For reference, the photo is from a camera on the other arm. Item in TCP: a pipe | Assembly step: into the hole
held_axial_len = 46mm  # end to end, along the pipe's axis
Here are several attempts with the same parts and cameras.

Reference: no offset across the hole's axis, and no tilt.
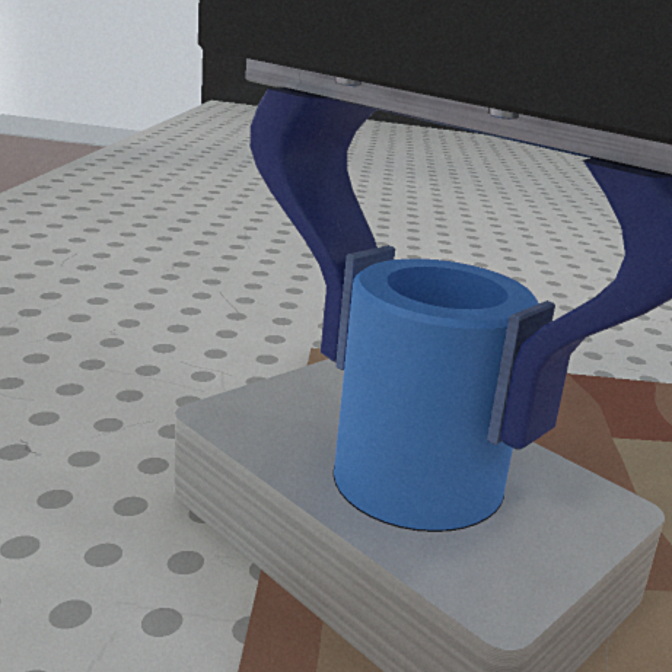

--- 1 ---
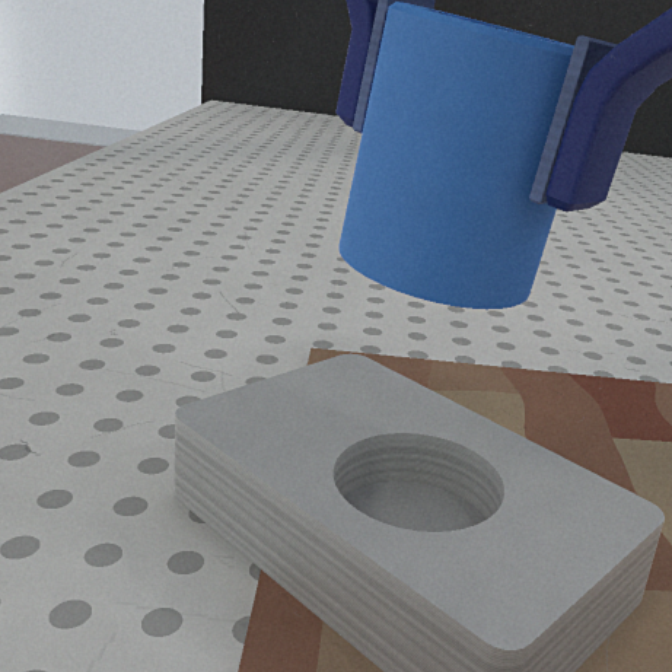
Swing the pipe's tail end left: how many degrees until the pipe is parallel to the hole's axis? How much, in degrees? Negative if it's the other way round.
6
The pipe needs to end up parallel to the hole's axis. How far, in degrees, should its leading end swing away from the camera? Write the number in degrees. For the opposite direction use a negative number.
-1
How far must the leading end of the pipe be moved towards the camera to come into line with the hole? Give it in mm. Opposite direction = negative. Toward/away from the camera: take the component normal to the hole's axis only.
-4.9
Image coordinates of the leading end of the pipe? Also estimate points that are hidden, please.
[435, 266]
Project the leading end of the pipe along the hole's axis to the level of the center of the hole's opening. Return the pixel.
[404, 487]
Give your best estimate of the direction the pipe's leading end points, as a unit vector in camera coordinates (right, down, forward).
[-0.23, 0.90, 0.37]

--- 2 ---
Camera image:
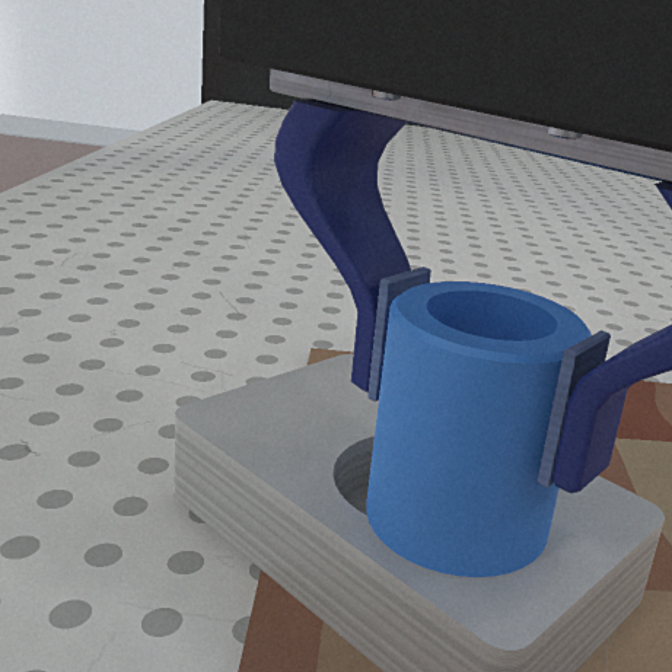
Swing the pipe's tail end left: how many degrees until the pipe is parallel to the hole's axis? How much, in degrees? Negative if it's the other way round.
0
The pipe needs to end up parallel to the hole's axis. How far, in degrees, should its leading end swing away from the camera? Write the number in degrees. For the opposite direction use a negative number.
0
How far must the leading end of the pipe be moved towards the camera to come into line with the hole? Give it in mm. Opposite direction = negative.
-12.0
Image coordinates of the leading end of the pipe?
[457, 514]
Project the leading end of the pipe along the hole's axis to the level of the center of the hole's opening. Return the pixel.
[457, 515]
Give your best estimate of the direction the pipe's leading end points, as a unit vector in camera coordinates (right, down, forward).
[-0.12, 0.93, 0.35]

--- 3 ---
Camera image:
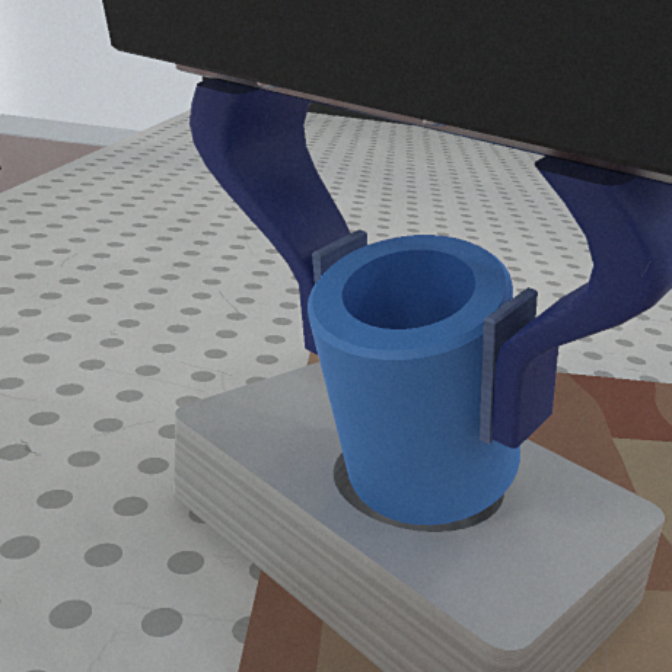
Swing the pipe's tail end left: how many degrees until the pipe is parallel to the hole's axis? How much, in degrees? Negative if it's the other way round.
-12
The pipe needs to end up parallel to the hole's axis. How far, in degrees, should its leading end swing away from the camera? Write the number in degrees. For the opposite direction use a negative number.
-18
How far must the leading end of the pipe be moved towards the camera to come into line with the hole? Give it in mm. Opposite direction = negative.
-0.6
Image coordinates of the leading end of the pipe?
[433, 452]
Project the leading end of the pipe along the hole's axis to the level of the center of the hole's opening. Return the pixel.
[429, 480]
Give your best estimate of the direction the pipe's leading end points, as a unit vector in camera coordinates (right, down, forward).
[0.11, 0.79, 0.60]

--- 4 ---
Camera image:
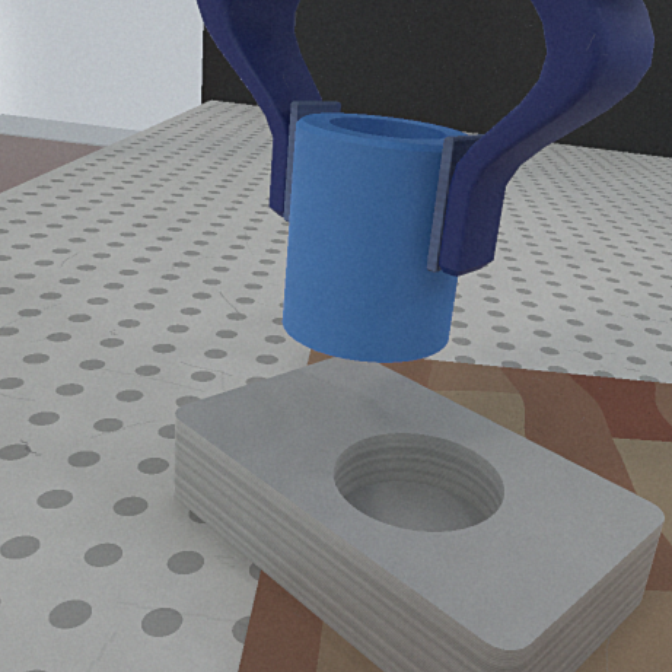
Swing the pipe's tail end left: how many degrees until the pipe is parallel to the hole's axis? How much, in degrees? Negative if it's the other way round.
0
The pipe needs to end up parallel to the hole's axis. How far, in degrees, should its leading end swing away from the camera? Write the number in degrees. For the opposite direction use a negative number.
0
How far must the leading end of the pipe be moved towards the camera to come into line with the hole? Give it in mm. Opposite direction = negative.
15.8
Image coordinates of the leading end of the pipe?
[366, 326]
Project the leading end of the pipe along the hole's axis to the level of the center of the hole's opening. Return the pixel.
[354, 433]
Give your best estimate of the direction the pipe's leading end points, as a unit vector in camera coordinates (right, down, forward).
[-0.12, 0.93, 0.35]

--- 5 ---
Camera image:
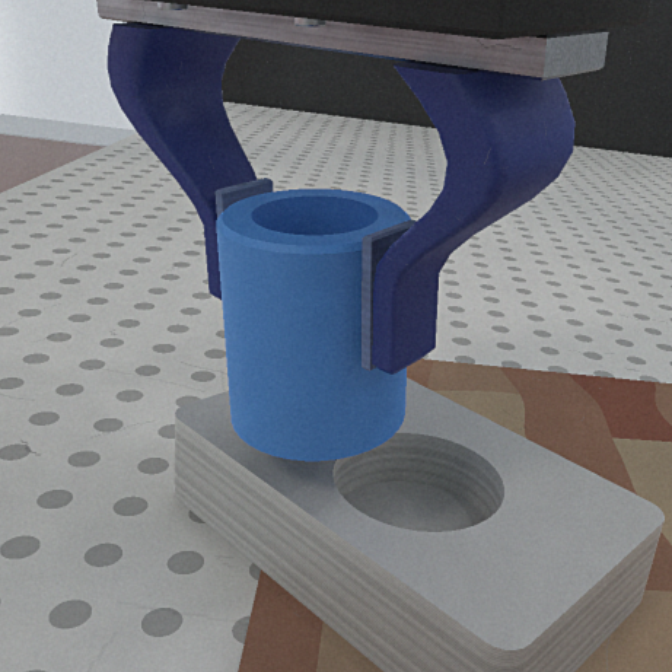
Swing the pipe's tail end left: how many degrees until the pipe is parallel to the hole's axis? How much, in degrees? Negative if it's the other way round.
-5
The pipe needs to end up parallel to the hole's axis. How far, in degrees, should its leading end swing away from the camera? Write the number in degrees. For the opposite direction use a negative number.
-4
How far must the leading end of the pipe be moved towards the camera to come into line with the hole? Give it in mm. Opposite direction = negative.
3.9
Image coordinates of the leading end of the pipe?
[319, 409]
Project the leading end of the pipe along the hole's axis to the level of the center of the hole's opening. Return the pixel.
[314, 456]
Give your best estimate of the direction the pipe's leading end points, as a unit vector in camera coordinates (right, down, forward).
[-0.04, 0.91, 0.42]

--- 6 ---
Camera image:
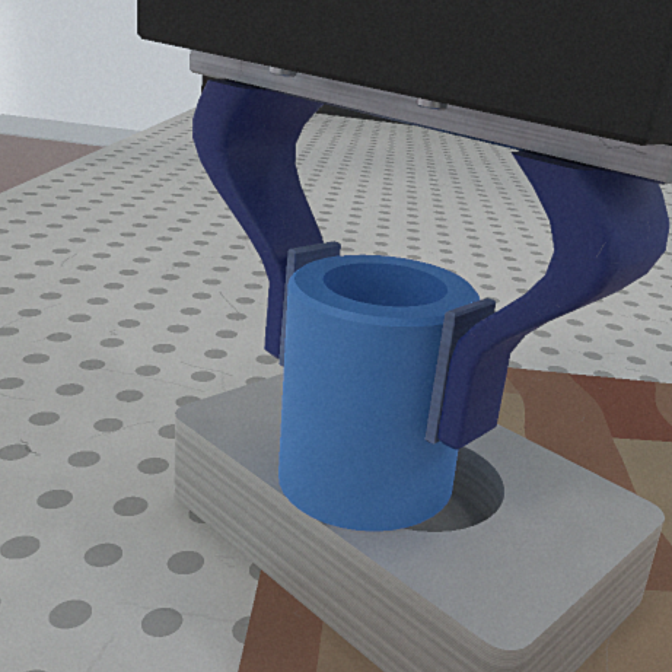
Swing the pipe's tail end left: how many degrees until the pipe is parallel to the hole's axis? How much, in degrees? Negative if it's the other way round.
-1
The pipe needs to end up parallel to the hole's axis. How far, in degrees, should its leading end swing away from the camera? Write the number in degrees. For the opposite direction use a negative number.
-1
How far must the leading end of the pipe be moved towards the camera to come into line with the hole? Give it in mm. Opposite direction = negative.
-3.0
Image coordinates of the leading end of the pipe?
[366, 475]
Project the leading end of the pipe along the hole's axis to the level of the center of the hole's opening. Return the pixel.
[366, 477]
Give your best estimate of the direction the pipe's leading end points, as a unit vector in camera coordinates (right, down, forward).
[-0.11, 0.93, 0.36]
